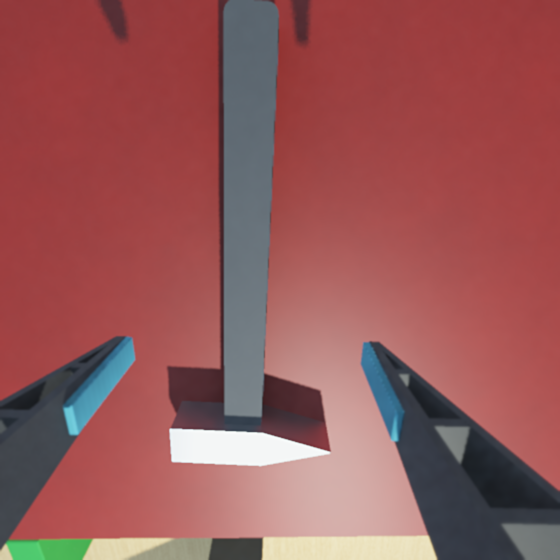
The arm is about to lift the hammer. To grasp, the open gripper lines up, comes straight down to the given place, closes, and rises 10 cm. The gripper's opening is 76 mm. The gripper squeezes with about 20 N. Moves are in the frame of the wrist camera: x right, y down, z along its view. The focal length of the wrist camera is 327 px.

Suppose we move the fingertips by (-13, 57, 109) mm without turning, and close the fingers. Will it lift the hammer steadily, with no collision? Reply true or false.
true

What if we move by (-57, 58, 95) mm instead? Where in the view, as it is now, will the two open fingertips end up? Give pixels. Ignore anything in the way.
(110, 408) and (231, 411)

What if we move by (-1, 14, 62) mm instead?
(184, 350) and (329, 353)
